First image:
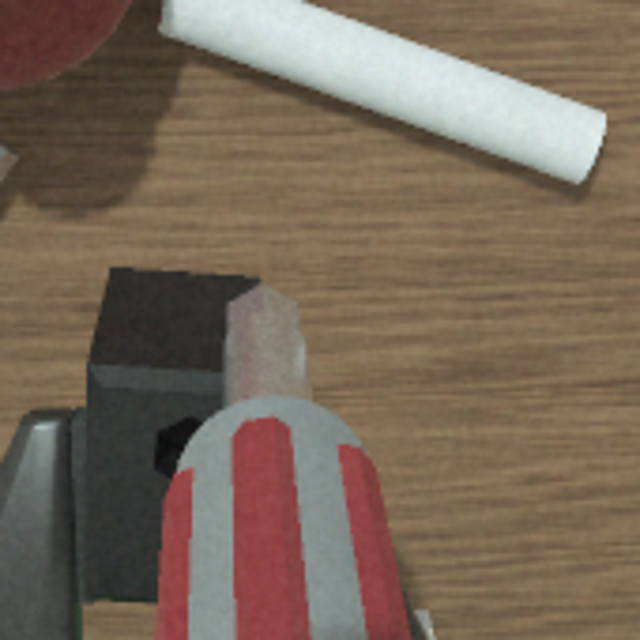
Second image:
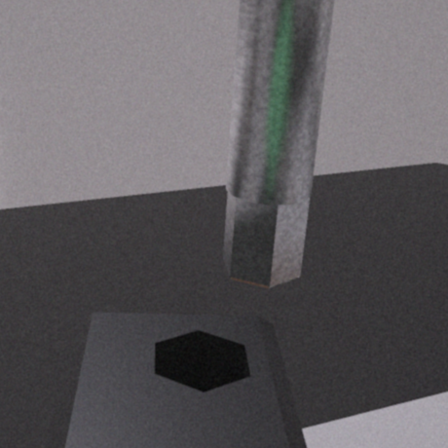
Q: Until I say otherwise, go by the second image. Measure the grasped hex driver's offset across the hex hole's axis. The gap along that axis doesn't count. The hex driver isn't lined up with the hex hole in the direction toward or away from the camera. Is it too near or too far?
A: Too far
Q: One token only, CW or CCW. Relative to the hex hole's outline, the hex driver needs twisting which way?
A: CW
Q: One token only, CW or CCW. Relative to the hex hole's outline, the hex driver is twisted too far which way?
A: CCW
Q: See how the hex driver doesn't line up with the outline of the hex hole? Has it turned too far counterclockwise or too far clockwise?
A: counterclockwise
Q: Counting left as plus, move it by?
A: 5.4 mm
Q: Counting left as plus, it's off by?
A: -5.4 mm
